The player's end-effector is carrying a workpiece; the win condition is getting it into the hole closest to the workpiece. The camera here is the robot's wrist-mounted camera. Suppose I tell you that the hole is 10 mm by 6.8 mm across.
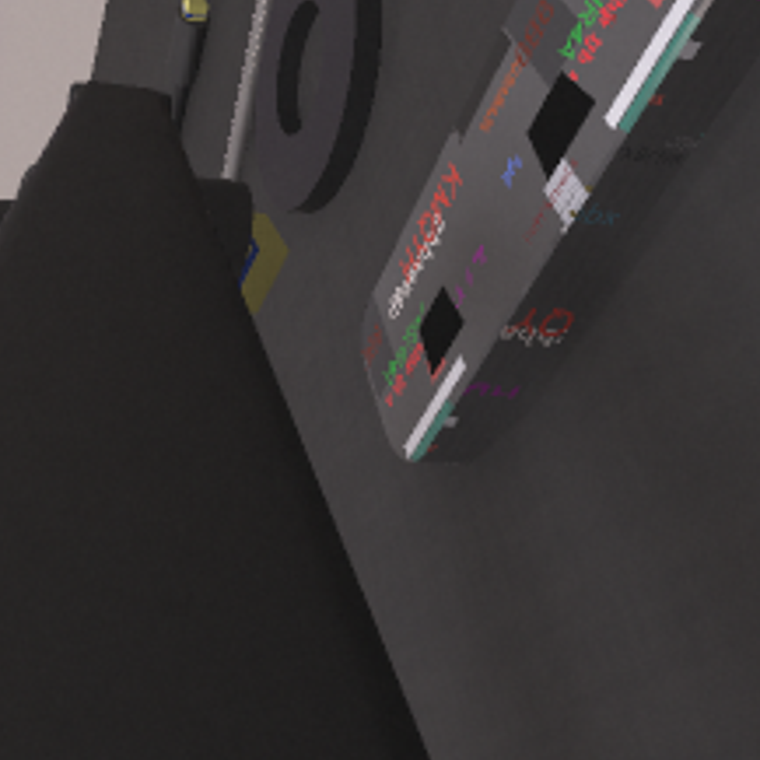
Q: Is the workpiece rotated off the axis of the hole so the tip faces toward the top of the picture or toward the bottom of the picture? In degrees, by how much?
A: up, 3°
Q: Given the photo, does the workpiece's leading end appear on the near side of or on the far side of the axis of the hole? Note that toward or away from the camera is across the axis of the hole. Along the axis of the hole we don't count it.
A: near side
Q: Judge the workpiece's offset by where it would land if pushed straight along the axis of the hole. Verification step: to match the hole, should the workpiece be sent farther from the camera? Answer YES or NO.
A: YES
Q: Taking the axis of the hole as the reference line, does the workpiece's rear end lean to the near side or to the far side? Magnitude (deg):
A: near side, 10°
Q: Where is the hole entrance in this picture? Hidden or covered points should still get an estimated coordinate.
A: [439, 328]
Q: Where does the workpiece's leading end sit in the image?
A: [264, 260]
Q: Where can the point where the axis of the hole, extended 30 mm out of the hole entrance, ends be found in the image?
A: [196, 307]
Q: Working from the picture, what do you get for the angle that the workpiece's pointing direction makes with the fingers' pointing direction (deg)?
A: 77°
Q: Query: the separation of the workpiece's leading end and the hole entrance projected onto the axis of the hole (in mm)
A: 25.2 mm
